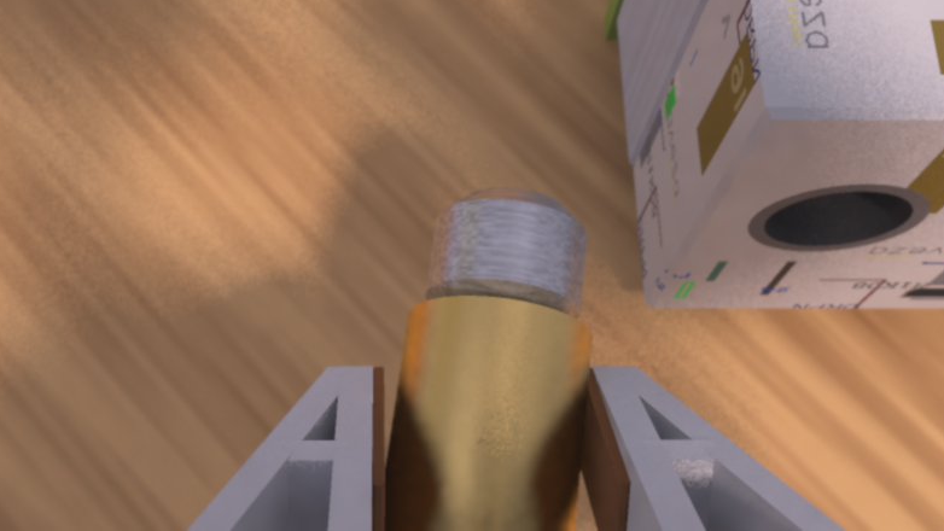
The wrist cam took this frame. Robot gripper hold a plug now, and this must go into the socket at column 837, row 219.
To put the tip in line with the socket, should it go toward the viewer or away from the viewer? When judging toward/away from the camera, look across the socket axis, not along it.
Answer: away

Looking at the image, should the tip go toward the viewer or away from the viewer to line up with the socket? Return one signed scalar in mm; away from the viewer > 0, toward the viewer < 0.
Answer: +23.6

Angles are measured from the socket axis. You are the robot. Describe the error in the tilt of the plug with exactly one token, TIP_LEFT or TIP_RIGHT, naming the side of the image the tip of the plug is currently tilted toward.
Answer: TIP_RIGHT

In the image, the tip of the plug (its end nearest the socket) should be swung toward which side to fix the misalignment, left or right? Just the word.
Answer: left
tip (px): (513, 209)
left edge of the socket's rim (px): (763, 226)
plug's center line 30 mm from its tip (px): (481, 475)
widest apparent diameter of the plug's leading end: 105 px
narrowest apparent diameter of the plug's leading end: 41 px
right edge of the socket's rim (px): (912, 212)
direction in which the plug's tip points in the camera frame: [0.14, -0.91, 0.38]
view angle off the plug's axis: 67°
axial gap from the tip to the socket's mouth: 4.5 mm
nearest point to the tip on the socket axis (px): (842, 253)
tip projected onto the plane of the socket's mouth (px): (512, 173)
